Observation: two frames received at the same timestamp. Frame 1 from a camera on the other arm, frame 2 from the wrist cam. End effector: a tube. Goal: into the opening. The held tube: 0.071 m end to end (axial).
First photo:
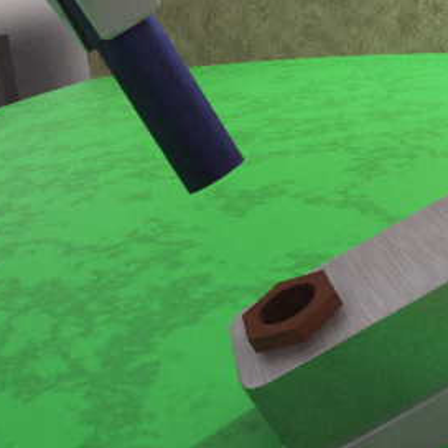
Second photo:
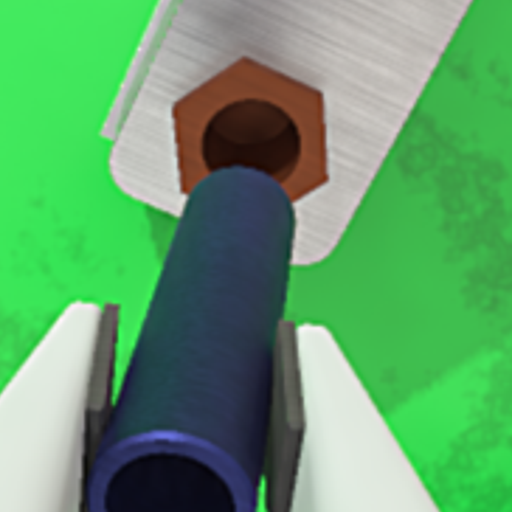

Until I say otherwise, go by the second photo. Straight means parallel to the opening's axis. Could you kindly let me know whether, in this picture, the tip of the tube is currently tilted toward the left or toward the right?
The tip is tilted toward the right.

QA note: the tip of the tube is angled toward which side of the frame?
Right

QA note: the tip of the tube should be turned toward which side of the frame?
Left

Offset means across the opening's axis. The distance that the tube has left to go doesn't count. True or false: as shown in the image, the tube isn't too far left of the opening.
False

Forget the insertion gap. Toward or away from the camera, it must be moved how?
Away from the camera

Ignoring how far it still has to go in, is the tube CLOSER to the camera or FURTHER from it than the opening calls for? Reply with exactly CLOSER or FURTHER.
CLOSER

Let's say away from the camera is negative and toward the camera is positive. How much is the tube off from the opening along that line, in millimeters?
+2.6 mm
